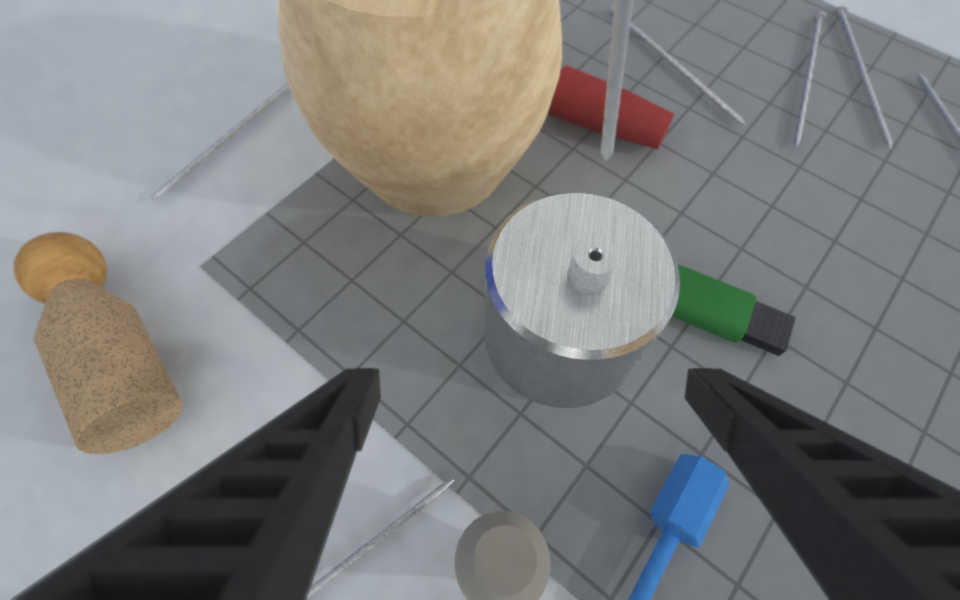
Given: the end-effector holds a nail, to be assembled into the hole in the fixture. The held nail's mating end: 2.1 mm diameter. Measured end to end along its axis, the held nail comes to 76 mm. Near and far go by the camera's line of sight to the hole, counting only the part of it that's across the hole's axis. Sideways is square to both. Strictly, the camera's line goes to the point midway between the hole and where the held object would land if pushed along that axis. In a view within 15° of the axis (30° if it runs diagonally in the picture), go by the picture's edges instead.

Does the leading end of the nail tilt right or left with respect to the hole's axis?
right
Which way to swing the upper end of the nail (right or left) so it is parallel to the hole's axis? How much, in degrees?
5 degrees right
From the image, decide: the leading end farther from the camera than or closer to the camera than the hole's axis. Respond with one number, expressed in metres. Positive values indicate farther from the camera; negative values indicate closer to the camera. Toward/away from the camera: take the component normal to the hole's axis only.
0.0043
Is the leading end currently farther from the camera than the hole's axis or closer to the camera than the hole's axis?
farther
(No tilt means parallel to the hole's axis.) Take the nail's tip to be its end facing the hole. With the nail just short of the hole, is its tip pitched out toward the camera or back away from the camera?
Back away from the camera
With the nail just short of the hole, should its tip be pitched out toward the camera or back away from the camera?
Out toward the camera
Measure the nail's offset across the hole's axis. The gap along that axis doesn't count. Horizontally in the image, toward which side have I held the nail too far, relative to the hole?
The left.
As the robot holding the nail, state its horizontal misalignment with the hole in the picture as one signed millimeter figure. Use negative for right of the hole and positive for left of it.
+4.0 mm
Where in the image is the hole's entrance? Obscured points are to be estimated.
(595, 254)
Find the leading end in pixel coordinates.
(605, 159)
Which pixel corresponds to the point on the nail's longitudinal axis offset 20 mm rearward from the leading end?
(613, 92)
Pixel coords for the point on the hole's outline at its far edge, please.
(597, 249)
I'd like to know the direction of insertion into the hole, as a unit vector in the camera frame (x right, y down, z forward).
[0.00, 0.46, 0.89]
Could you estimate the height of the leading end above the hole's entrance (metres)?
0.0235
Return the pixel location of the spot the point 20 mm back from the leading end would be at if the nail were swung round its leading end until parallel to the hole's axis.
(634, 67)
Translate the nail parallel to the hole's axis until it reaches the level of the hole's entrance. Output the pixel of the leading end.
(583, 233)
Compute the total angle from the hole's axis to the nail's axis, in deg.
16
